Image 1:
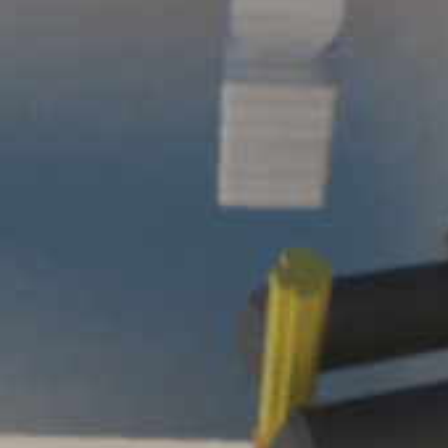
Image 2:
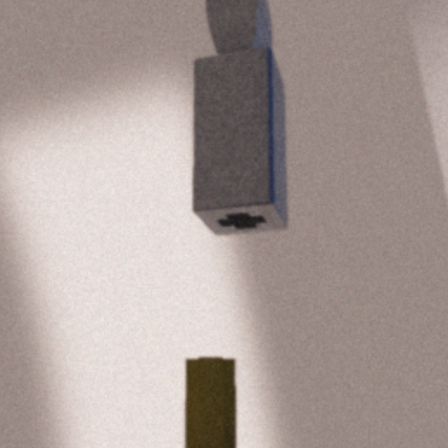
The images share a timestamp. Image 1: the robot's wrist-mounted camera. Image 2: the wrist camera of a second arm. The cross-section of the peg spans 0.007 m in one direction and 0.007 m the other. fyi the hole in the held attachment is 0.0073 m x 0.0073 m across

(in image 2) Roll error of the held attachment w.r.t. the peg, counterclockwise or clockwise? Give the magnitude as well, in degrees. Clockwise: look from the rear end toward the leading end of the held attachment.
15° clockwise

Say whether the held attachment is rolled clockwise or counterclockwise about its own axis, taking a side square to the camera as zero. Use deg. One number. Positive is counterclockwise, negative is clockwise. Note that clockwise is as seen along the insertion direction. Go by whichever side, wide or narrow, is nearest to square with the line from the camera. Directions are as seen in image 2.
-14

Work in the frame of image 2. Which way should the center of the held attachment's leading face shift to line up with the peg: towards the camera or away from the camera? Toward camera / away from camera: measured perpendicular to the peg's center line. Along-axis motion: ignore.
Towards

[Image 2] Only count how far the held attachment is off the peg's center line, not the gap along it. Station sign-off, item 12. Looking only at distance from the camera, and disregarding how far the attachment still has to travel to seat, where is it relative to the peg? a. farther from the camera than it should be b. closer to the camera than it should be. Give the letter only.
a
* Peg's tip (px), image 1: (301, 272)
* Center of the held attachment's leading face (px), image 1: (272, 161)
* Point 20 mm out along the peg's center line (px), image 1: (310, 193)
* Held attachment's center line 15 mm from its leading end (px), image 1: (278, 90)
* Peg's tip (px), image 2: (211, 359)
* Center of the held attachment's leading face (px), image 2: (241, 221)
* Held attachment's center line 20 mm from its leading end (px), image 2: (241, 102)
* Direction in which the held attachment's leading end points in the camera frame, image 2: [-0.01, 0.97, -0.23]
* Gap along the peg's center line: 21.5 mm
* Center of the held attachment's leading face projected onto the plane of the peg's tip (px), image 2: (242, 362)
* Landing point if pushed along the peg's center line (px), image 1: (266, 248)
